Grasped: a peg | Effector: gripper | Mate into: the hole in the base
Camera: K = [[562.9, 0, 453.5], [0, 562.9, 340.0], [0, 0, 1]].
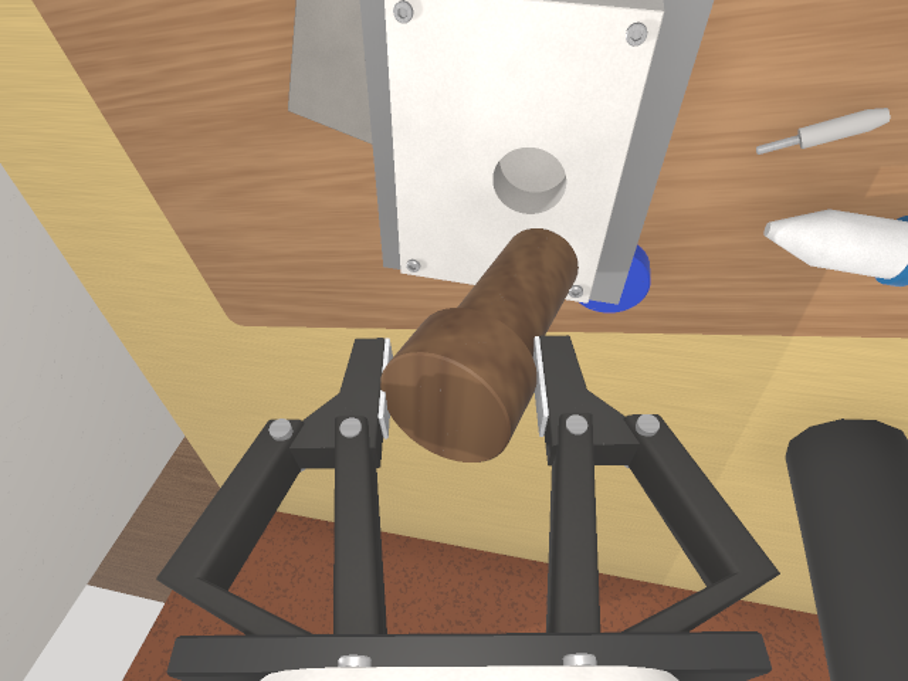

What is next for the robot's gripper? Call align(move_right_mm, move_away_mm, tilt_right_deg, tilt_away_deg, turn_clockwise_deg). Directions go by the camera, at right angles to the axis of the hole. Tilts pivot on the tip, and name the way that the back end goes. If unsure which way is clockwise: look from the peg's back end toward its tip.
align(-9.3, -12.1, 13, 5, 0)
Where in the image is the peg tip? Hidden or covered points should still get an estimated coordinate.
(542, 260)
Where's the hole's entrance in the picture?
(529, 182)
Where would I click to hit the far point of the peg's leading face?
(536, 285)
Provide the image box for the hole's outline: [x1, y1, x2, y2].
[492, 147, 566, 214]
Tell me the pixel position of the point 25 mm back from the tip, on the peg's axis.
(514, 302)
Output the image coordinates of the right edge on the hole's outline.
(565, 188)
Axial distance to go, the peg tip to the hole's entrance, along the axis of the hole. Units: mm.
22.7 mm
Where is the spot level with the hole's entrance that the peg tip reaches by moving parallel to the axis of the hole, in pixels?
(550, 219)
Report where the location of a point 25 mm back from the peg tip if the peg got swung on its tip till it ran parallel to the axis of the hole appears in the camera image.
(532, 314)
